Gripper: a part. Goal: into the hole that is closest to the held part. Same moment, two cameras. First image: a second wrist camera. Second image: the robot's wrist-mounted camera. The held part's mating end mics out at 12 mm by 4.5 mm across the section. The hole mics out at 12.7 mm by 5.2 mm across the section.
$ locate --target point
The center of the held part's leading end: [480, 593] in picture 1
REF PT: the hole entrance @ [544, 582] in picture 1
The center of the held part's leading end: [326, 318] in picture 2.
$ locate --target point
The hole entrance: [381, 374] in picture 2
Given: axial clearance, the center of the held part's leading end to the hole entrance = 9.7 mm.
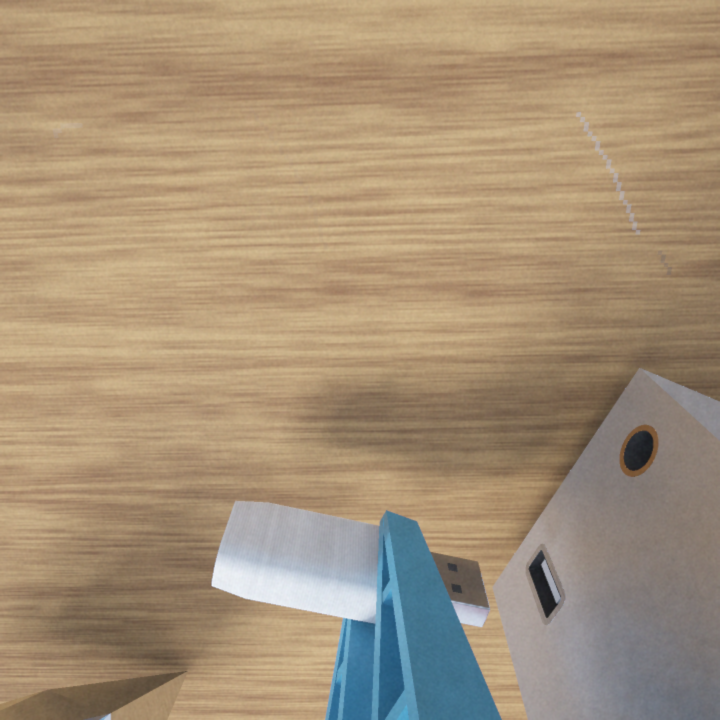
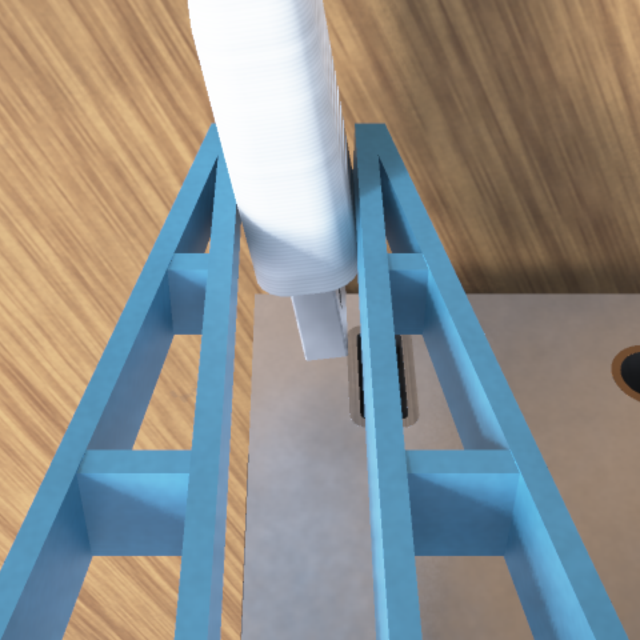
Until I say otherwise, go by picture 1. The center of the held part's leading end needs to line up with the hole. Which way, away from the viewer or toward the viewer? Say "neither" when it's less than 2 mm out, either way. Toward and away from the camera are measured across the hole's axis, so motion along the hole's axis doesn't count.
toward
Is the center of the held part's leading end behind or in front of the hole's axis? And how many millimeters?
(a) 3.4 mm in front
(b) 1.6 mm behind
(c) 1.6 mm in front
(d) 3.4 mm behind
d
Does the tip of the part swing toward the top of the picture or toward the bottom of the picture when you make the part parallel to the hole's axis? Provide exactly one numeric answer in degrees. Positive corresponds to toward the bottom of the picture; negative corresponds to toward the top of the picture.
+7.5
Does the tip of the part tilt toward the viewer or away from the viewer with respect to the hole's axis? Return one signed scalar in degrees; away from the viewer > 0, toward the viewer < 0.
-5.7
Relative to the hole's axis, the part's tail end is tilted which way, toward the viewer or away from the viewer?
away
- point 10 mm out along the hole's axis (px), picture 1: [495, 565]
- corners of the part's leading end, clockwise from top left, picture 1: [478, 560], [491, 609], [482, 628], [471, 578]
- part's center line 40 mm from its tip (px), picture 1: [266, 549]
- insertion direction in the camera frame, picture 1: [0.92, 0.36, 0.13]
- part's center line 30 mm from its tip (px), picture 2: [277, 91]
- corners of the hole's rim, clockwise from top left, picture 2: [356, 333], [401, 333], [408, 419], [360, 419]
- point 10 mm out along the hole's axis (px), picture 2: [385, 312]
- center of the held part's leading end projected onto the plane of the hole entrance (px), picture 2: [324, 378]
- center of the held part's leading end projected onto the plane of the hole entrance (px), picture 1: [527, 609]
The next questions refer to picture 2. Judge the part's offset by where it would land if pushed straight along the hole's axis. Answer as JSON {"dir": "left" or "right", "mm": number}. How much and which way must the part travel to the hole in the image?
{"dir": "right", "mm": 6.3}
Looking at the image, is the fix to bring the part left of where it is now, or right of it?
The fix is to bring it right.
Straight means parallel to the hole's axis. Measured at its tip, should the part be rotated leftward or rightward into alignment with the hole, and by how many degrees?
Leftward, 9.3°
